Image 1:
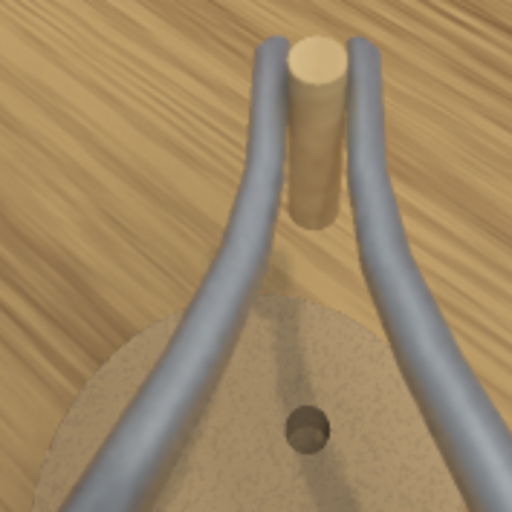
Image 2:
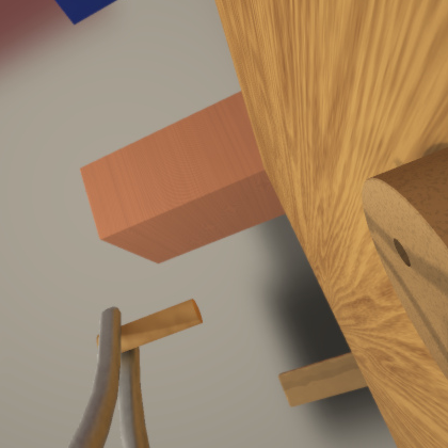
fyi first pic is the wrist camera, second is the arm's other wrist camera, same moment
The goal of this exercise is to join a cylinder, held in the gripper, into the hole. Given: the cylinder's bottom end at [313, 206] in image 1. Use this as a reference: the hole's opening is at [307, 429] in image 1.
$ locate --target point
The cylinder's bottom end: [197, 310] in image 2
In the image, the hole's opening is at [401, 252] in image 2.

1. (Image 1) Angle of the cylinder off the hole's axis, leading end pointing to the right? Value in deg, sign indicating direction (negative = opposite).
-1

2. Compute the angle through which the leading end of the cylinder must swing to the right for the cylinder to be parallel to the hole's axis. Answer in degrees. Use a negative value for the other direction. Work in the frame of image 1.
+1

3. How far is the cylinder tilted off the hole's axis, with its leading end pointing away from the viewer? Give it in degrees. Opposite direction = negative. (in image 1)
+2

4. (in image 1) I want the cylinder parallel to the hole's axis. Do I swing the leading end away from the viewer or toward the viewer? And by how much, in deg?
Toward, 2°

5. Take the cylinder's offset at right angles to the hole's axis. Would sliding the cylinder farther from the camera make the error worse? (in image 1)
Yes

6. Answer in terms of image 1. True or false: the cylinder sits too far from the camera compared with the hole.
True
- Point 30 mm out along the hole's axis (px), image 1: [308, 321]
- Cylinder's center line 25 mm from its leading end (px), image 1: [317, 83]
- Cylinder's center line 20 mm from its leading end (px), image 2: [131, 335]
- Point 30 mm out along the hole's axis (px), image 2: [276, 295]
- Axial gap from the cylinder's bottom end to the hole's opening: 50.8 mm
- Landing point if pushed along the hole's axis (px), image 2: [393, 241]
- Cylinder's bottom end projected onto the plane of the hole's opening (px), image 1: [311, 404]

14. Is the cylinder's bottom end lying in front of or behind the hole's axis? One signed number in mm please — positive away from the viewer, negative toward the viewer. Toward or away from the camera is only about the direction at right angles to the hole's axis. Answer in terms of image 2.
+2.1

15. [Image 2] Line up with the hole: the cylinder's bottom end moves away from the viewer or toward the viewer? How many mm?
Toward, 2.1 mm
